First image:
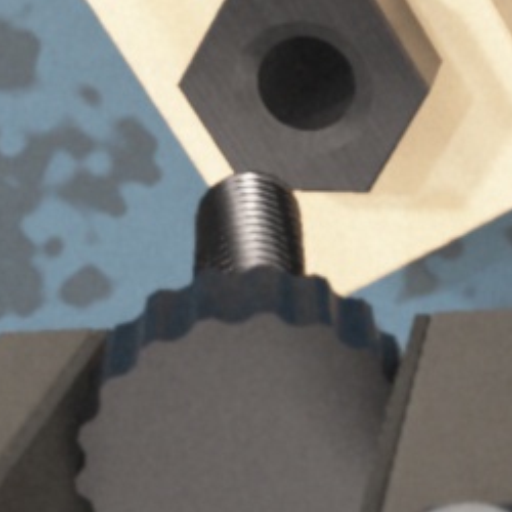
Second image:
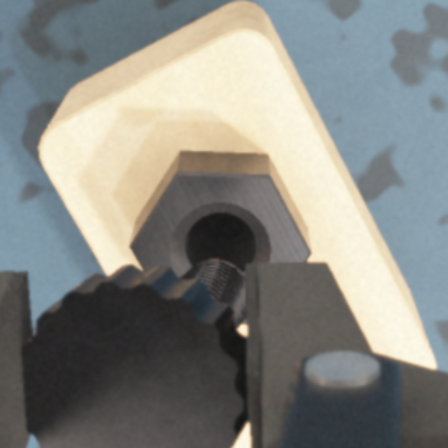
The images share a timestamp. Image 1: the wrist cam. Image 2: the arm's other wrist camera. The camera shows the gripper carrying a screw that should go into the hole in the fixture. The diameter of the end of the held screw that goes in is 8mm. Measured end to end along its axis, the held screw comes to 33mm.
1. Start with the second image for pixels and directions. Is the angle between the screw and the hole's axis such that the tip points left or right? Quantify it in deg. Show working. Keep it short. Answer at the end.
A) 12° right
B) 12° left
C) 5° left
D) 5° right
Tip at (216, 295)
30 mm back along its center line: (137, 384)
If it were straight, that would be at (211, 419)
The difference has a component of 75.2 px left
At about 12.04 px/mm, that's 75.2 / 12.04 = 6.2 mm
Its back end leans asin(6.2 / 30) = 12° that way, so its tip points right
Answer: A

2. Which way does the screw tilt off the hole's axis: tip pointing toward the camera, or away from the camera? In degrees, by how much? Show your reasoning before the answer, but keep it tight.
Tip at (216, 295)
30 mm back along its center line: (137, 384)
If it were straight, that would be at (211, 419)
The difference has a component of 28.6 px toward the camera
At about 11.01 px/mm, that's 28.6 / 11.01 = 2.6 mm
Its back end leans asin(2.6 / 30) = 5° that way, so its tip points away from the camera
Answer: 5° away

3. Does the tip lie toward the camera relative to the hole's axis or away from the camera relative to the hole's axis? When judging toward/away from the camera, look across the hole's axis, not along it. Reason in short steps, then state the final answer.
The second image: tip at (216, 295), hole at (220, 251)
The first image: tip at (249, 216), hole at (302, 89)
Let g be the gap along the axis, d the offset away from the second image's camera, and s the offset to the right in the second image
s ≈ -0.3 mm
In the second image it looks 4.6 mm out along the axis: 0.31 g + 0.95 d = 4.6
In the first image it looks 10.2 mm out along the axis: 0.32 g - 0.79 d + 0.52 s = 10.2
Solving: g = 24.5 mm, d = -3.2 mm
Answer: Toward

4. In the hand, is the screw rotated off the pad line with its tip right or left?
Right

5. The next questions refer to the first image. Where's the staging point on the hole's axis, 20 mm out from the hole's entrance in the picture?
(255, 159)

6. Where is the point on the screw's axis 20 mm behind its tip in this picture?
(250, 349)

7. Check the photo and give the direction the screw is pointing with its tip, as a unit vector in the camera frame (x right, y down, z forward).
[-0.21, -0.37, 0.91]

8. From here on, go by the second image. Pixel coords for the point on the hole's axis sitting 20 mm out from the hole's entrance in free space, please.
(218, 308)

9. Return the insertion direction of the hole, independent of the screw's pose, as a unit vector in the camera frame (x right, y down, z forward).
[0.01, -0.31, 0.95]

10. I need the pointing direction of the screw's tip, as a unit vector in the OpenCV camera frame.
[0.22, -0.21, 0.95]

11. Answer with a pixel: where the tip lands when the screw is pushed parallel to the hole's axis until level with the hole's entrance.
(219, 226)

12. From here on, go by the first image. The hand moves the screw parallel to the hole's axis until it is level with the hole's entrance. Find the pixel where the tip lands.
(307, 123)

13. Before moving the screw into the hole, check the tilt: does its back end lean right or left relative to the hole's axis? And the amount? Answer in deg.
12° right

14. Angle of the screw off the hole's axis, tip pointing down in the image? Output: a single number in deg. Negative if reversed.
-5

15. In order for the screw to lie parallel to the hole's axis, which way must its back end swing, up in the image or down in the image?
Up
